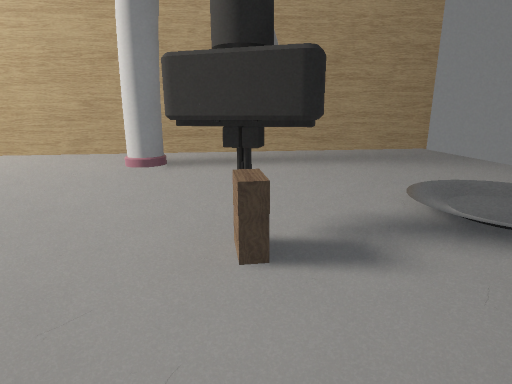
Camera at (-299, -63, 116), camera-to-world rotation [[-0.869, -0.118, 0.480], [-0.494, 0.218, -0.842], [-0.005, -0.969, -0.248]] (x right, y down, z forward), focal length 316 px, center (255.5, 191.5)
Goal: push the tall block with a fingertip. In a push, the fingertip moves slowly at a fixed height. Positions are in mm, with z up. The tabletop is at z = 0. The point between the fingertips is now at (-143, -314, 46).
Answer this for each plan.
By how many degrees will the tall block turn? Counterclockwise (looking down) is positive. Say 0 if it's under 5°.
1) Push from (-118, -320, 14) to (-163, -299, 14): -29
